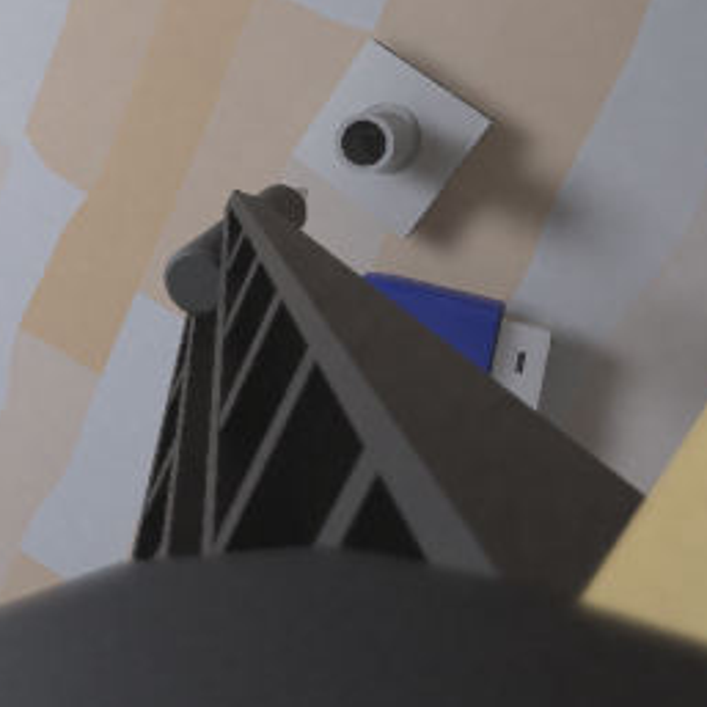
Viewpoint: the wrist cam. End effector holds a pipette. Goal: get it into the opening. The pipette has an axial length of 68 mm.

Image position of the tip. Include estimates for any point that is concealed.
[303, 191]
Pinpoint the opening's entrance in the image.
[363, 143]
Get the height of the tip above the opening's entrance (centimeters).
0.63 cm
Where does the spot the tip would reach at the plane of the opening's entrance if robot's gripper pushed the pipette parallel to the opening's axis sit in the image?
[312, 188]
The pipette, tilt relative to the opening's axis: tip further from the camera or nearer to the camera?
further
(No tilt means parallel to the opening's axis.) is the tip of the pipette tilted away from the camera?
yes
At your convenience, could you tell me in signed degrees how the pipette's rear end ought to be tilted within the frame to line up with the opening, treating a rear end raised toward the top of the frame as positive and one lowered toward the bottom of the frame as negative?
+7°
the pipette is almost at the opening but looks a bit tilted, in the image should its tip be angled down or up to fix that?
its tip should be angled down.
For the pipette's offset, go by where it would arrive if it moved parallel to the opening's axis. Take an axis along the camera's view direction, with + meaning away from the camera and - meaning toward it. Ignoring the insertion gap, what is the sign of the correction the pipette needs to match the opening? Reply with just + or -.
-
